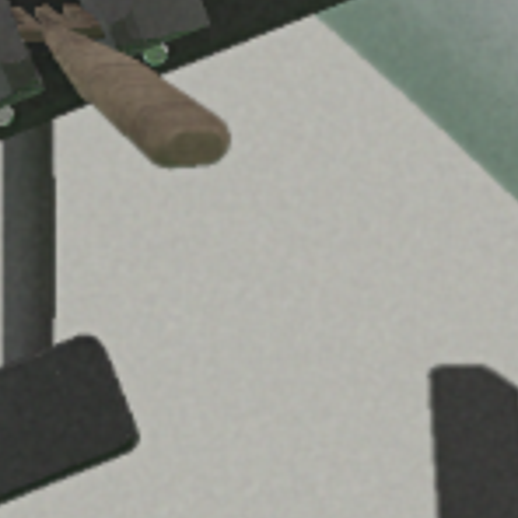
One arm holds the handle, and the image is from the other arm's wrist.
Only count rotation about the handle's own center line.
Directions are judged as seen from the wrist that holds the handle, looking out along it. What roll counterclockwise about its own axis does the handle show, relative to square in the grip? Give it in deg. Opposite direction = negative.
19
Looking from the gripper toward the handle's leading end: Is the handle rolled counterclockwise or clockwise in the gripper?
counterclockwise
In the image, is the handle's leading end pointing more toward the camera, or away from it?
toward
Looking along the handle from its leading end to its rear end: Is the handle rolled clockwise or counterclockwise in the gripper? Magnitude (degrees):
clockwise, 19 deg
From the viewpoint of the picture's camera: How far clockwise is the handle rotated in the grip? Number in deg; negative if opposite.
19
